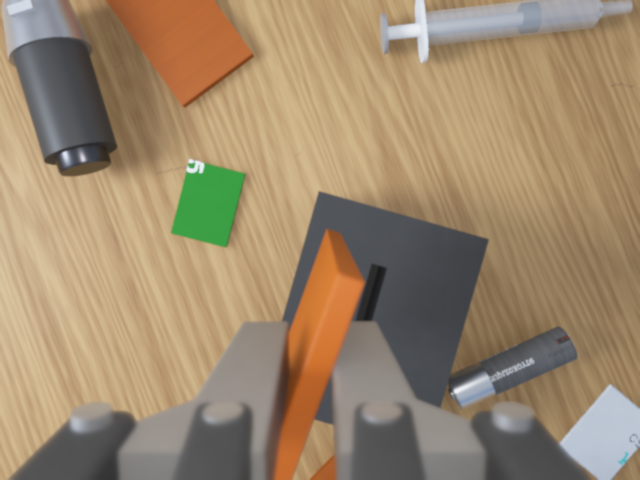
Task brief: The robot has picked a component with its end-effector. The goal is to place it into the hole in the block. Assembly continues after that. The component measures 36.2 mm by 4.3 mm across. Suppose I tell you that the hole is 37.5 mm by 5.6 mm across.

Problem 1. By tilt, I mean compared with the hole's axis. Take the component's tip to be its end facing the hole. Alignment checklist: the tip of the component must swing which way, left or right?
right
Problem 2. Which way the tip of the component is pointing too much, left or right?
It points too much to the left.
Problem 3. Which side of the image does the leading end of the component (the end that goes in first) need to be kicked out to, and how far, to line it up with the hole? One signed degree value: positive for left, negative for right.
-2°
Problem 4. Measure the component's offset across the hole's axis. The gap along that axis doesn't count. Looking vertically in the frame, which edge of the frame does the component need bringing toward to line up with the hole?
The bottom edge
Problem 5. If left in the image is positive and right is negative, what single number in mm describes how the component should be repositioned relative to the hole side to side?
-17 mm
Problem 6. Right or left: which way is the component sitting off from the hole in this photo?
left
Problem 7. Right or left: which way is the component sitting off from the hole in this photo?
left
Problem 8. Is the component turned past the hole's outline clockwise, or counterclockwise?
clockwise
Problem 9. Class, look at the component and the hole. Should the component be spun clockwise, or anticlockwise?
anticlockwise
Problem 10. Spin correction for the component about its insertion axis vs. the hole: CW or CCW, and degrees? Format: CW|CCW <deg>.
CCW 4
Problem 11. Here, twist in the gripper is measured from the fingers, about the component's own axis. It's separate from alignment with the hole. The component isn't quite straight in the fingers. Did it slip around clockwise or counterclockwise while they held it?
It slipped around clockwise, 20 degrees.
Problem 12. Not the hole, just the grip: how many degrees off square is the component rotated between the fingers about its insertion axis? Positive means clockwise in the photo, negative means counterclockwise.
20°
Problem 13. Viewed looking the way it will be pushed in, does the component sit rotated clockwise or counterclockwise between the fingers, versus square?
clockwise
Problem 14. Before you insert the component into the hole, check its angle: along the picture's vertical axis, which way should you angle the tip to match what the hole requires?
Down
